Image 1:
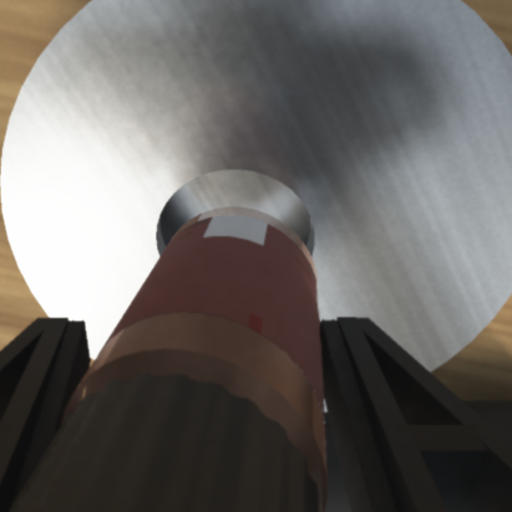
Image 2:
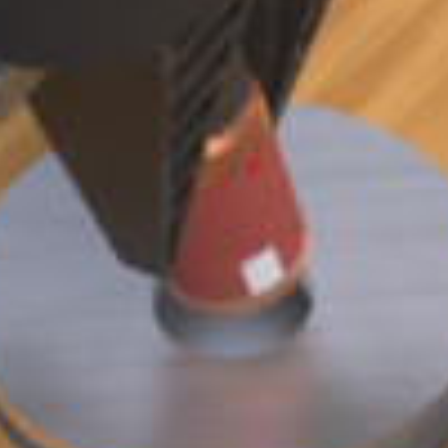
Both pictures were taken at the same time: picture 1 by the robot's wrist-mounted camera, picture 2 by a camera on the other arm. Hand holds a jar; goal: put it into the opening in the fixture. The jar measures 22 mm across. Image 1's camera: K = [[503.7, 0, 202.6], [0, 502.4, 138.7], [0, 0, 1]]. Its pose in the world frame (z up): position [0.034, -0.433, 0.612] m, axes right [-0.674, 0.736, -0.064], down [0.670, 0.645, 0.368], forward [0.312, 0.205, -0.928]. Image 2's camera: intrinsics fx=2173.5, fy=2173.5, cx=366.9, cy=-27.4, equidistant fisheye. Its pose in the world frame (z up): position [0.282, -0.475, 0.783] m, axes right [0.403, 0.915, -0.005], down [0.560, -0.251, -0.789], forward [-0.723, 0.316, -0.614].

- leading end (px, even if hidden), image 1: (239, 274)
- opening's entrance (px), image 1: (234, 241)
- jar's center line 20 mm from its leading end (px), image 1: (215, 361)
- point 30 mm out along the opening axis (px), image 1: (232, 408)
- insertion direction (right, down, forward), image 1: [0.06, -0.37, 0.93]
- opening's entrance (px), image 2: (232, 297)
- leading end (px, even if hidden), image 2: (241, 267)
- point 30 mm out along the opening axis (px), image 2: (222, 151)
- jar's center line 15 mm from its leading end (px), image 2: (216, 200)
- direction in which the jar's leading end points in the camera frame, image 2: [0.20, 0.74, 0.64]
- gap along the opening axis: 6 mm
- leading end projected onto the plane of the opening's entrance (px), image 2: (243, 296)
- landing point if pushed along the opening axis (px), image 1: (239, 249)

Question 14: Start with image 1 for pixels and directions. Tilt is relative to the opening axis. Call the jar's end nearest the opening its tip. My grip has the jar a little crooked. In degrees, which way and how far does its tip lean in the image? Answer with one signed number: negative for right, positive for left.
-7°

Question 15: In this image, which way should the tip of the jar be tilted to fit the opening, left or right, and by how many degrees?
Left, 7 degrees

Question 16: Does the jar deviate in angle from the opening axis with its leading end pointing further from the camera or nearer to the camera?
further

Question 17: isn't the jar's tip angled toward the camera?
no

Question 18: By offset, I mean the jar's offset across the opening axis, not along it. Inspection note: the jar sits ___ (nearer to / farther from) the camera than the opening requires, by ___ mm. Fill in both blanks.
Farther from, 1 mm

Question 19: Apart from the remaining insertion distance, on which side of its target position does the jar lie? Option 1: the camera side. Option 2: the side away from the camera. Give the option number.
2
